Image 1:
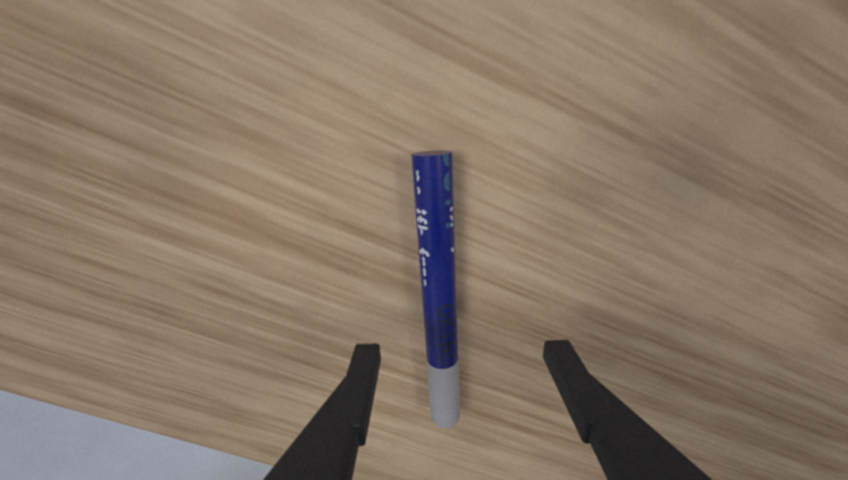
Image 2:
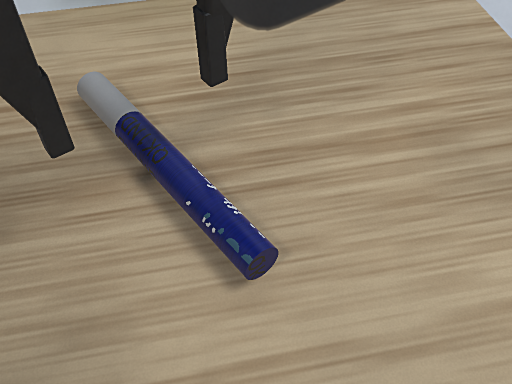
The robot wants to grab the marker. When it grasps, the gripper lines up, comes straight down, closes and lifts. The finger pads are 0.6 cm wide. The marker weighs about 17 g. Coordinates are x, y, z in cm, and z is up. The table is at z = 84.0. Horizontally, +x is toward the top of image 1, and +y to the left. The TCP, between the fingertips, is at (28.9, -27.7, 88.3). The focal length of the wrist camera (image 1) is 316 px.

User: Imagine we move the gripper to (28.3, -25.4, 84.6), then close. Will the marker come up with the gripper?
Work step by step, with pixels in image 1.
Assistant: Open fingertips: (342, 307) and (464, 305)
Their height above the table: 0.6 cm
Way in: clear.
The fingers overlap it by 1.0 cm from their tips.
Width at the pads: 1.5 cm
Once gripped, the pads press on it head-on.
Weight: about 17 g
Center of mass: (439, 307), 0.0 cm horizontally from the middle of where it's gripped
The pads can hold that.
Answer: Yes

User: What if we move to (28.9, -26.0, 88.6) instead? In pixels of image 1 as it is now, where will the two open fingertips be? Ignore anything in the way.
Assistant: (329, 358) and (495, 355)

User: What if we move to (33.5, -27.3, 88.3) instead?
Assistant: (357, 232) and (548, 227)
